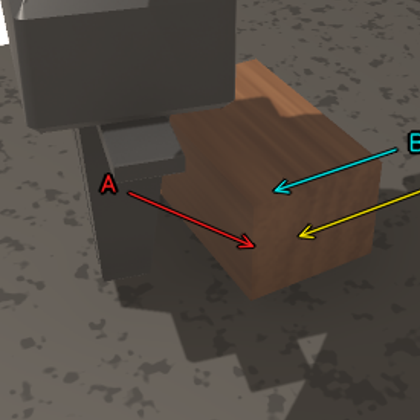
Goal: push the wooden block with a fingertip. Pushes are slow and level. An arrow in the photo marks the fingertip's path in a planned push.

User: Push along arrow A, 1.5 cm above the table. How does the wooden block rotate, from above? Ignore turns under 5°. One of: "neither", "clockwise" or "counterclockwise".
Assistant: counterclockwise
